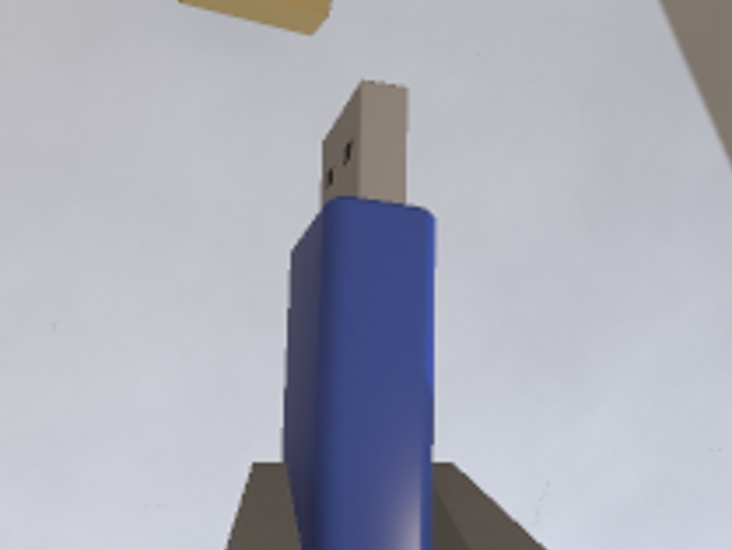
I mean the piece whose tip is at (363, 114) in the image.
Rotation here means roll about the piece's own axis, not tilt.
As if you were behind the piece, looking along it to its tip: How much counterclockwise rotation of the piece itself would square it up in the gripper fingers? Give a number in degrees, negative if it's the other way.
12

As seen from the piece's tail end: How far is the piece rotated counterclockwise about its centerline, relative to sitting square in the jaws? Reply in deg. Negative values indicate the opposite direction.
-12

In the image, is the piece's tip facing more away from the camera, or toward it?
Away

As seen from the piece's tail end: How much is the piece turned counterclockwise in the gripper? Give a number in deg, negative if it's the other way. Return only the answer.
-12

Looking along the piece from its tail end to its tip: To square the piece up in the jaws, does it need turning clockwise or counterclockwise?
Counterclockwise
